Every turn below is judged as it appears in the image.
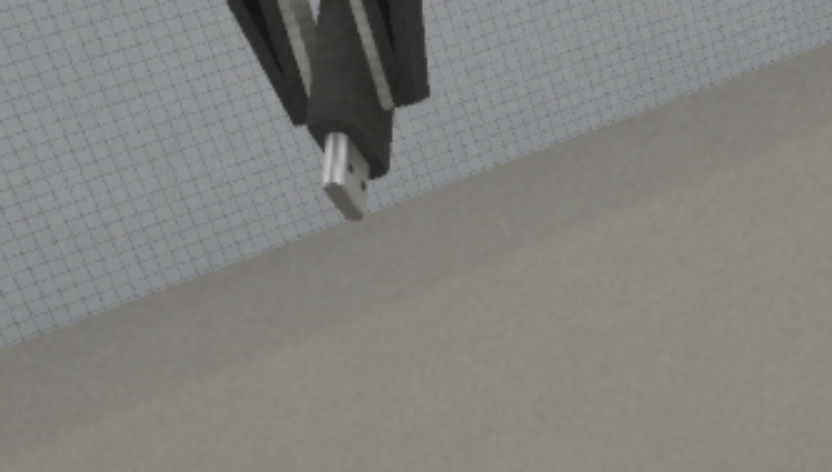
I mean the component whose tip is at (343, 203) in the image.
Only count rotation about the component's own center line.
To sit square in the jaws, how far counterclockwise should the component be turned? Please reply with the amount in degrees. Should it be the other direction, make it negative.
6.9
